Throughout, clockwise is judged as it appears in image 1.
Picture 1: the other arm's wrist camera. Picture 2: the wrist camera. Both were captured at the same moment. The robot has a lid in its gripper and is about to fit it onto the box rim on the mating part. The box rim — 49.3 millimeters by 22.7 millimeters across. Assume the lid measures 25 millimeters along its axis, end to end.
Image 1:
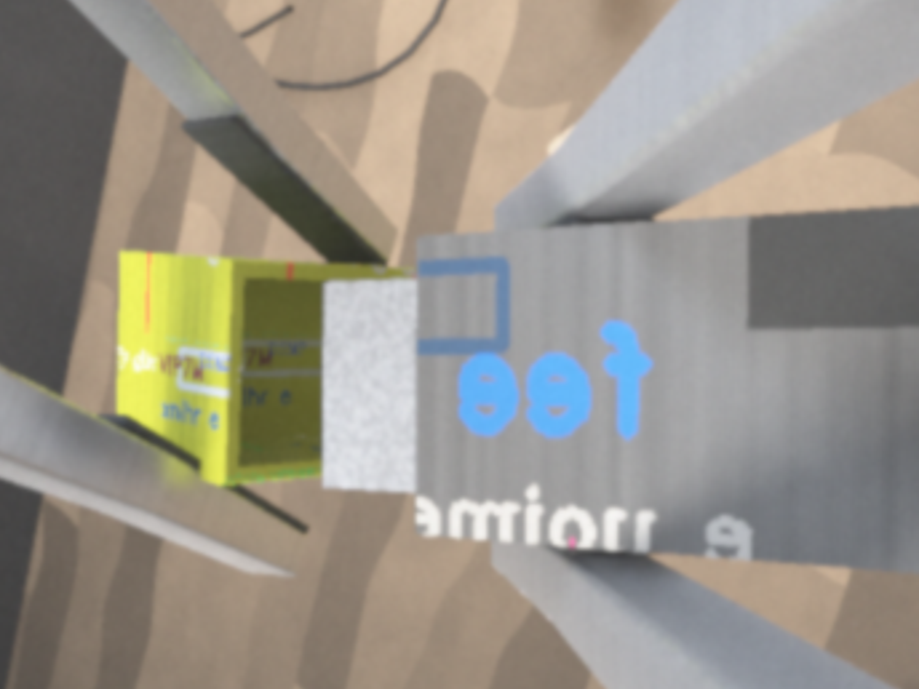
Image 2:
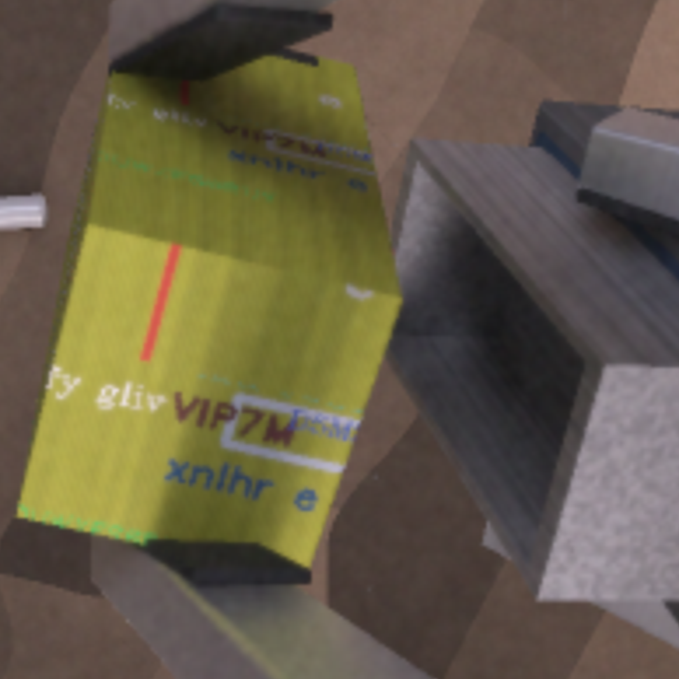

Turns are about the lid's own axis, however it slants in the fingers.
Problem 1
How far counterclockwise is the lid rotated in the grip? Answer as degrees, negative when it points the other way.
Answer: 27
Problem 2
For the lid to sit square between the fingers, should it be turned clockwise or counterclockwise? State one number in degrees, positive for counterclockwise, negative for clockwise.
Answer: -27
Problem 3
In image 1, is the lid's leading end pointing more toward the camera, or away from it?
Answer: toward
